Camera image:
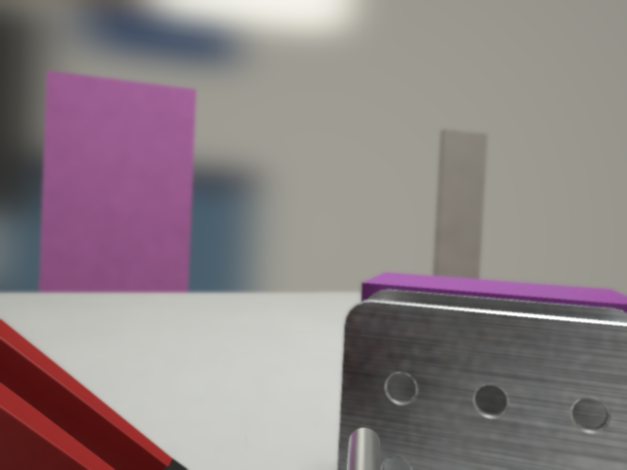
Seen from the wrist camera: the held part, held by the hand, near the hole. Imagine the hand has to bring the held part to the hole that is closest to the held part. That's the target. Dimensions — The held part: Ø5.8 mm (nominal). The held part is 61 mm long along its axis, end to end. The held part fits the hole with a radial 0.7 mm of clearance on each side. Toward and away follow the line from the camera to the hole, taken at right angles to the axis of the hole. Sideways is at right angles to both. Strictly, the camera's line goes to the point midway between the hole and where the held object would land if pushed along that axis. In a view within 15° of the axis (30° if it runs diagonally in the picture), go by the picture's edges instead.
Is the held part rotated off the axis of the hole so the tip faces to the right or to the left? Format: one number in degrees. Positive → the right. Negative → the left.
-14

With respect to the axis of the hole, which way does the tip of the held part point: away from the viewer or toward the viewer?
toward

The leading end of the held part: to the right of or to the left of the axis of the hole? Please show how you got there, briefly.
Tip at (364, 440), hole at (401, 388)
Gap along the axis ≈ 34.0 mm
Pushed straight in, it lands at (392, 388)
Its miss has a component of 7.1 px to the left
Scale that way ≈ 4.14 px/mm
Offset = 7.1 / 4.14 = 1.7 mm
So: left

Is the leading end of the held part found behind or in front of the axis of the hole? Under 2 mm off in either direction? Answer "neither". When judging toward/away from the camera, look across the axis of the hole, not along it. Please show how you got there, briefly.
Tip at (364, 440), hole at (401, 388)
Gap along the axis ≈ 34.0 mm
Pushed straight in, it lands at (392, 388)
Its miss has a component of 4.4 px away from the viewer
Scale that way ≈ 3.84 px/mm
Offset = 4.4 / 3.84 = 1.1 mm
So: neither
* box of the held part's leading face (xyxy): [352, 429, 376, 450]
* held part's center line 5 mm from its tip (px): (364, 455)
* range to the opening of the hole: 13.9 cm
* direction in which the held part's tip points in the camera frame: [0.11, -0.18, 0.98]
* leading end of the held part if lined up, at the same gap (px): (375, 440)
